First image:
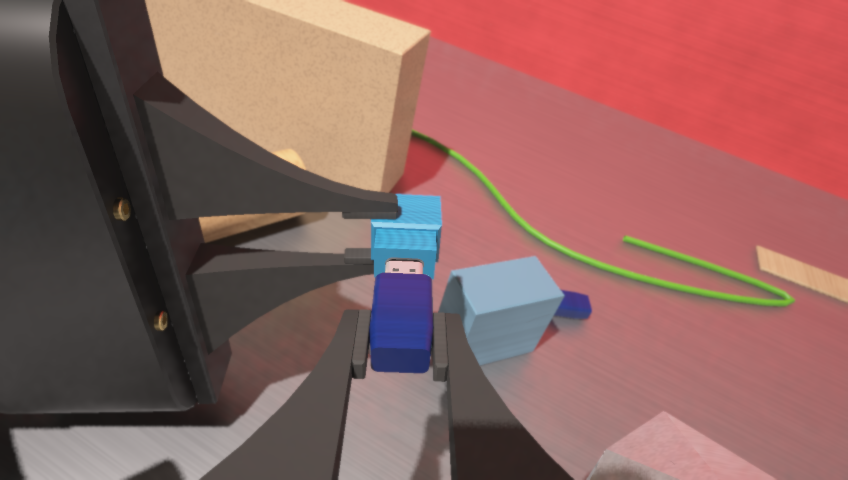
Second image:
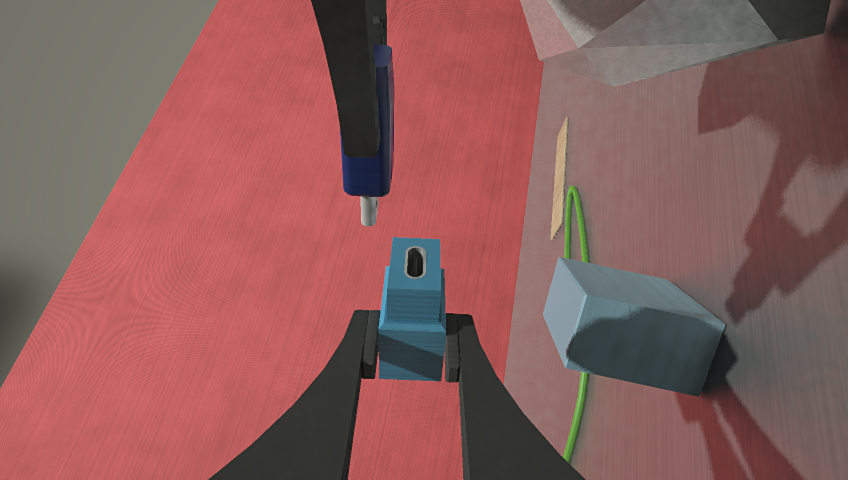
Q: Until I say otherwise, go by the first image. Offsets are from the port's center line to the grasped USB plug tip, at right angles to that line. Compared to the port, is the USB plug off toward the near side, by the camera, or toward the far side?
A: Toward the near side, 8.3 mm.
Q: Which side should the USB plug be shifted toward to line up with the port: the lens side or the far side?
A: the far side
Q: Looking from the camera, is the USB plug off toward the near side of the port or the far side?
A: Near side
